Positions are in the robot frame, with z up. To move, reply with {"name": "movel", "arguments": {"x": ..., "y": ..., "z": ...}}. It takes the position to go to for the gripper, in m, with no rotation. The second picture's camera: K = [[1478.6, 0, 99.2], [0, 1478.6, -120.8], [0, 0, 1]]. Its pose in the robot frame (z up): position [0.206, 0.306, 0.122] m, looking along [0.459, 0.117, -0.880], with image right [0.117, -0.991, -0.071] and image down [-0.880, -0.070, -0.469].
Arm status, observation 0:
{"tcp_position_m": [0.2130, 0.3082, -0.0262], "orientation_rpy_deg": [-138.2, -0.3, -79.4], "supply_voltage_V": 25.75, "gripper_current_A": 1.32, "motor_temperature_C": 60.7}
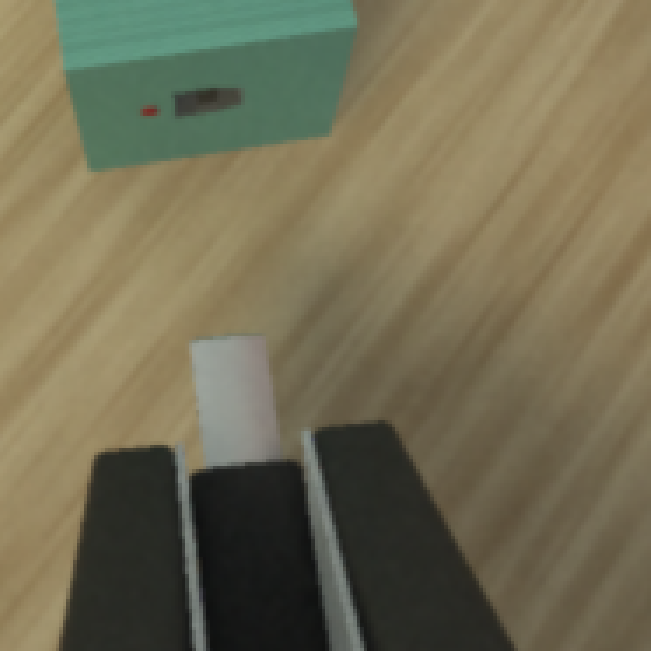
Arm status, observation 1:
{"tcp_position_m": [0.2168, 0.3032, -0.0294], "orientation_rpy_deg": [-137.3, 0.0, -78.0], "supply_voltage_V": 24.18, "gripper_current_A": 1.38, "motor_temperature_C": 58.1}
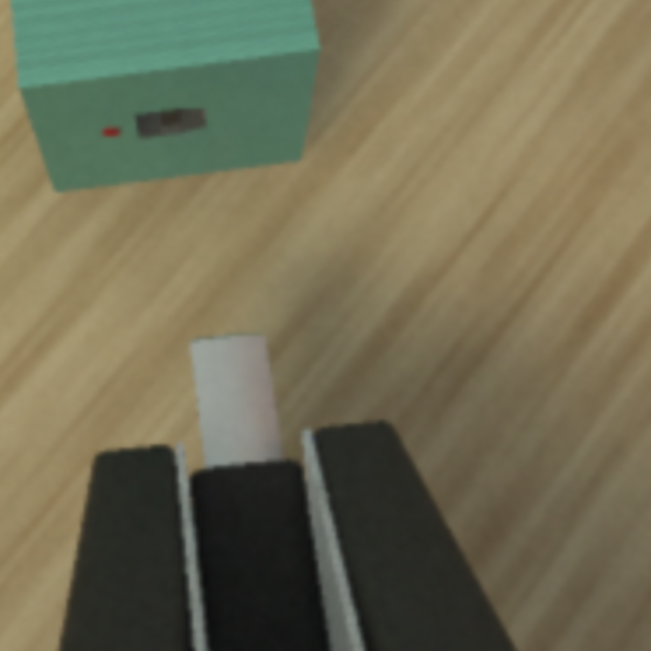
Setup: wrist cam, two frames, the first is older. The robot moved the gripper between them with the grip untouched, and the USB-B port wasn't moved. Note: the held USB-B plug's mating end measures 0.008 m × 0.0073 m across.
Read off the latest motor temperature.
58.1 C
